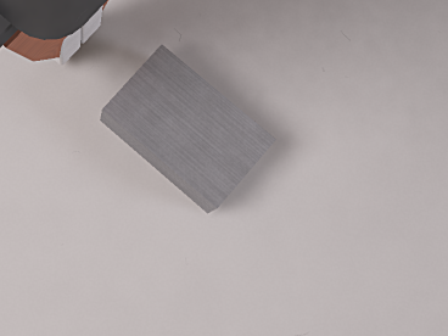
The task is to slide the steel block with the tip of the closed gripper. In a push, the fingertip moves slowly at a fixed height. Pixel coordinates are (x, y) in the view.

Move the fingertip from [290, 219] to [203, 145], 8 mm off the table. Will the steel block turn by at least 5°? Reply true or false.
false
